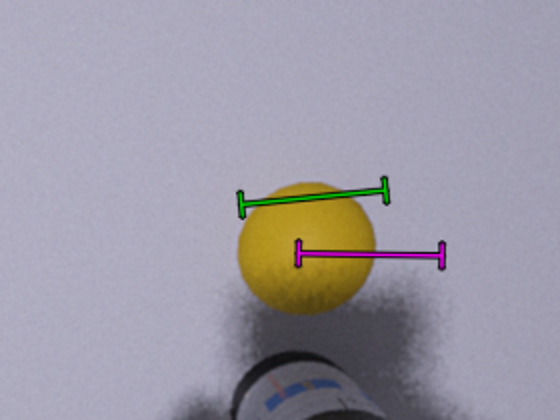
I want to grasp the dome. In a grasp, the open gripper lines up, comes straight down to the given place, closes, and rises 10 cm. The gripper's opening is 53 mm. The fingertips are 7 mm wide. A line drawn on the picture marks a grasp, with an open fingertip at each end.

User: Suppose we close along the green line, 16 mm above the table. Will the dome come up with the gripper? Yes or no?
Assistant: No
